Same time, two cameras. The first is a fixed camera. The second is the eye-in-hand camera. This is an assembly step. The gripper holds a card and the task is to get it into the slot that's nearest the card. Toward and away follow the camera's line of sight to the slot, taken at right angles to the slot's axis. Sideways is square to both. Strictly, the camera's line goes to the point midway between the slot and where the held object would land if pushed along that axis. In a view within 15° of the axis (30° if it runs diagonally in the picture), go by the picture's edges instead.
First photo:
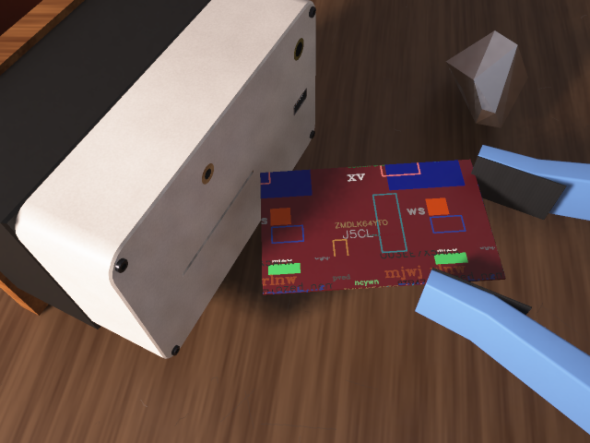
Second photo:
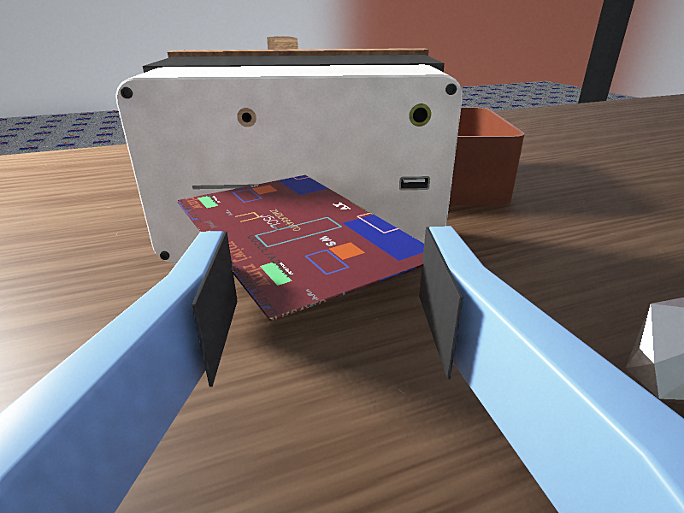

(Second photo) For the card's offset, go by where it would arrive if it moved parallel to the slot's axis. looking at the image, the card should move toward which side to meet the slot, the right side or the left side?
the right side
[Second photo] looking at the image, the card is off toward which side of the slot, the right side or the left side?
the left side
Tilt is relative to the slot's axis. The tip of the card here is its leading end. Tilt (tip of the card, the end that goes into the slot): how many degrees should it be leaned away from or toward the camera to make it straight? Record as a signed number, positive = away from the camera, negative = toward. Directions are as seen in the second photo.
-14.6°
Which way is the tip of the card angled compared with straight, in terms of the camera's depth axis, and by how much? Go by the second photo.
Away from the camera, 14.6°
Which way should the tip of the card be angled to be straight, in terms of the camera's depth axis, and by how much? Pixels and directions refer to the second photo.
Toward the camera, 14.6°
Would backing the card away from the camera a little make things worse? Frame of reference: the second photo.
No
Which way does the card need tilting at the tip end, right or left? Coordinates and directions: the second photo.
Right
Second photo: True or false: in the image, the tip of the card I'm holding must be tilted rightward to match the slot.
True
